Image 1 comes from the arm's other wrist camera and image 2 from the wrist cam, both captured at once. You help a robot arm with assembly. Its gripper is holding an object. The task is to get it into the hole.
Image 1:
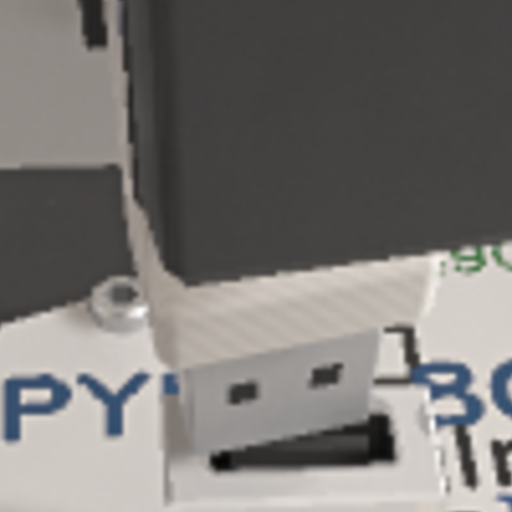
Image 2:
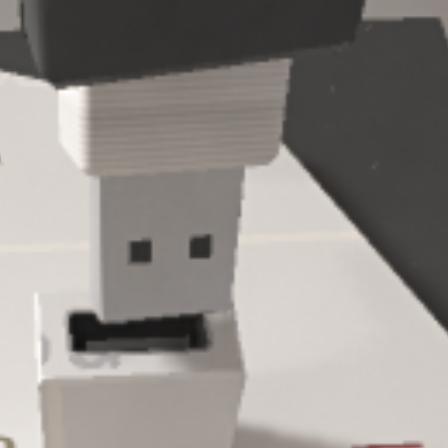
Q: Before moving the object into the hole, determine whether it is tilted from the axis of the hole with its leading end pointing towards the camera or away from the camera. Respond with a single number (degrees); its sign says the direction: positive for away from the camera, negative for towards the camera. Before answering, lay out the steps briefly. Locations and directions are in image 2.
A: If it were straight, the object would be seen about 48° from end-on
It's seen about 69° from end-on
Its tail end leans 69 - 48 = 21° away from the camera, so its leading end points towards the camera
Answer: -21

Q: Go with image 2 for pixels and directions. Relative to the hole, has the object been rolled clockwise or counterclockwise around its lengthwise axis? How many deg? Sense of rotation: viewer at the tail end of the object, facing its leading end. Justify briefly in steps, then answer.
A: Across its leading end, its midline runs from [95, 314] to [223, 302]
Matched to the hole, that would run from [93, 310] to [226, 306]
So it's rolled about 9° counterclockwise
Answer: counterclockwise, 9°

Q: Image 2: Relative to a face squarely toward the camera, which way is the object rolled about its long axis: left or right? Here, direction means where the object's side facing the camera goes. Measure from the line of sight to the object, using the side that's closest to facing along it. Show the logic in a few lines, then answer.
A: Across its leading end, its midline runs from [95, 314] to [223, 302]
Square to the camera, that would run from [93, 307] to [227, 310]
So it's rolled about 17° right
Answer: right
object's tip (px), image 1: [273, 409]
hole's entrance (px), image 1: [300, 441]
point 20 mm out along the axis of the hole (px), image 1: [315, 96]
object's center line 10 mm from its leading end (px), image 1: [279, 298]
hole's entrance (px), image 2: [137, 330]
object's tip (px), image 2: [160, 308]
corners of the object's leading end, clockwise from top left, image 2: [89, 305], [215, 293], [231, 312], [100, 324]
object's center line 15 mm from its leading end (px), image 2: [168, 111]
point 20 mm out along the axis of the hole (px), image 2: [150, 110]
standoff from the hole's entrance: 2.4 mm
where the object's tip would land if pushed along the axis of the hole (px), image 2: [158, 329]
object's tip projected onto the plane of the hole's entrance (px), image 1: [272, 442]

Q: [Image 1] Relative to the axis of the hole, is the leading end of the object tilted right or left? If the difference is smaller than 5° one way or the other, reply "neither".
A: neither

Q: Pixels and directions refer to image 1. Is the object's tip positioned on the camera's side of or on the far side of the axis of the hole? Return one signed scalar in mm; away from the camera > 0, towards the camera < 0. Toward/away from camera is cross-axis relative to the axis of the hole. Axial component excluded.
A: -0.2

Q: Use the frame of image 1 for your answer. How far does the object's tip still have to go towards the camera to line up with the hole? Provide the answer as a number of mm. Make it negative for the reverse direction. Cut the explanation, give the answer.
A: -0.2
